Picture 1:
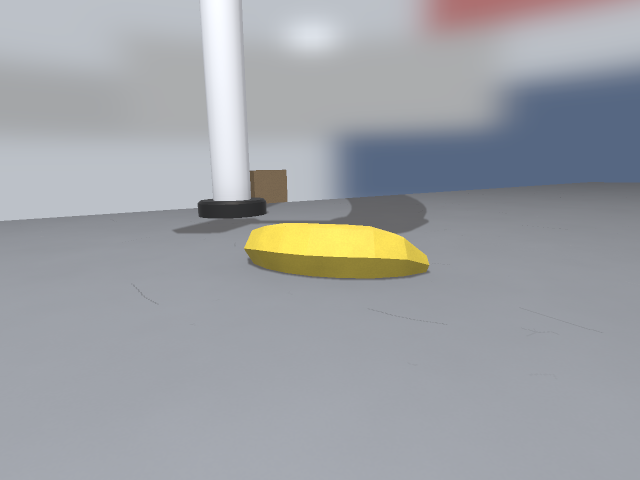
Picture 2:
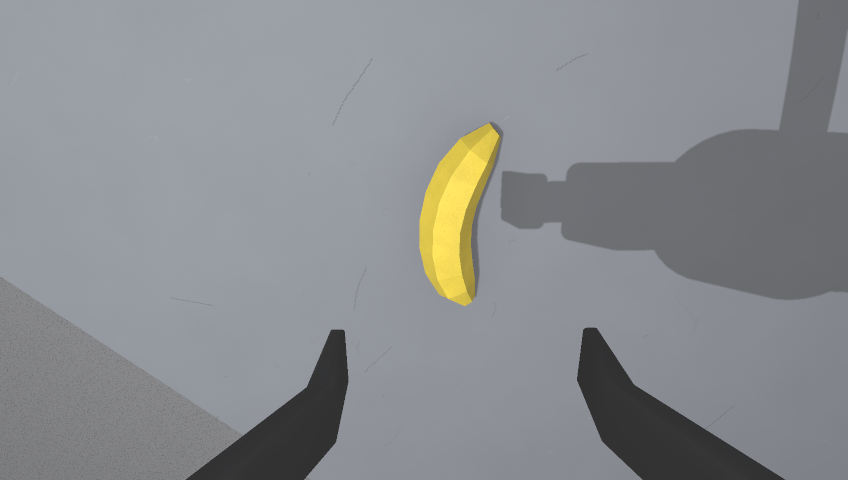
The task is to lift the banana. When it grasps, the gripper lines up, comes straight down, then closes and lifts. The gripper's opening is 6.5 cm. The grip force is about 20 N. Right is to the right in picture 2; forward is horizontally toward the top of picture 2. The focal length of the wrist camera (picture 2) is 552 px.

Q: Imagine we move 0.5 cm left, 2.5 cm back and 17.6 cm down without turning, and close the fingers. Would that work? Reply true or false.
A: true

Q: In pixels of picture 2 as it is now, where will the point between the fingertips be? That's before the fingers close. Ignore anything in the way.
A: (433, 214)
